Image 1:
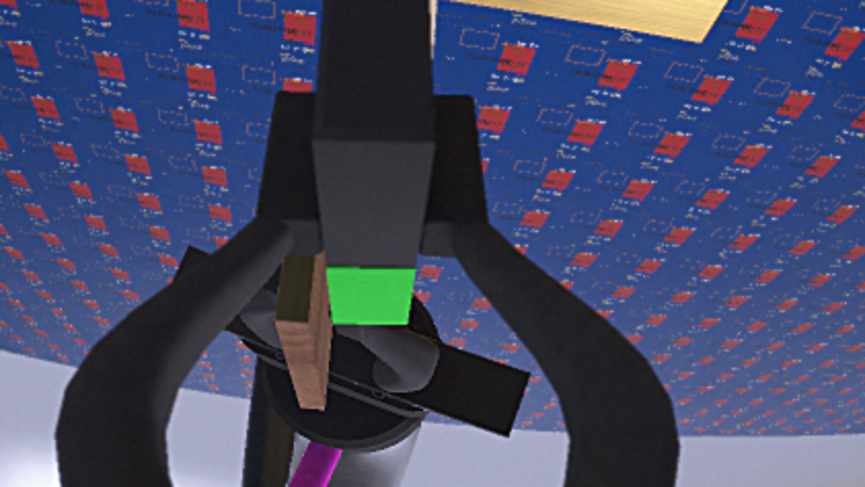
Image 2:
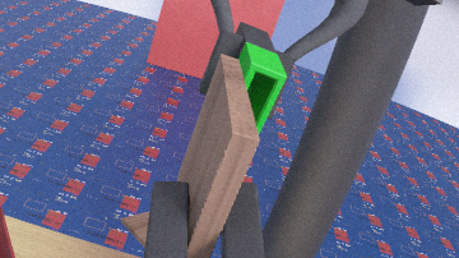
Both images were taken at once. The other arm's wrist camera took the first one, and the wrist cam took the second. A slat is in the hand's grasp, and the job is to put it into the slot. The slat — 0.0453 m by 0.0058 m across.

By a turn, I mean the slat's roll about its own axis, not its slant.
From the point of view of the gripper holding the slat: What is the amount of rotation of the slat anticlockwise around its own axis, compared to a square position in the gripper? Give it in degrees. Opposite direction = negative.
-18

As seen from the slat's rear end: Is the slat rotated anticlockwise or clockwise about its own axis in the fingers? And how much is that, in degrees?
Clockwise, 18°
